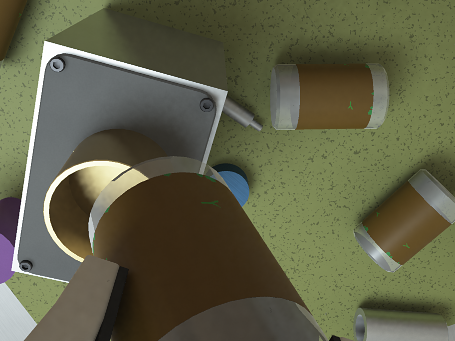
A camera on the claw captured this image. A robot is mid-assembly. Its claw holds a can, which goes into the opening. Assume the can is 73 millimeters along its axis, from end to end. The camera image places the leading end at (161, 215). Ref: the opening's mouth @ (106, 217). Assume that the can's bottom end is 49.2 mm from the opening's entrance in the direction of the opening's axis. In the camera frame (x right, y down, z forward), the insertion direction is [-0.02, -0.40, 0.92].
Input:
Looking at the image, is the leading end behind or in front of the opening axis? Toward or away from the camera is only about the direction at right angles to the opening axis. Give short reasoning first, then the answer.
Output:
Leading end at (161, 215), opening at (106, 217)
Gap along the axis ≈ 49.2 mm
Pushed straight in, it lands at (173, 154)
Its miss has a component of 79.3 px toward the viewer
Scale that way ≈ 2.18 px/mm
Offset = 79.3 / 2.18 = 36.4 mm
So: in front
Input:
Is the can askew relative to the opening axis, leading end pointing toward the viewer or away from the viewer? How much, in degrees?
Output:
2° toward
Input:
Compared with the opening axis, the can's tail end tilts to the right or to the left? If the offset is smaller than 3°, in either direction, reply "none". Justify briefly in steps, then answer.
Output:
Leading end at (161, 215)
30 mm back along its center line: (189, 282)
If it were straight, that would be at (149, 274)
The difference has a component of 41.4 px to the right
At about 3.88 px/mm, that's 41.4 / 3.88 = 10.7 mm
Its tail end leans asin(10.7 / 30) = 21° that way, so its leading end points to the left
So: right
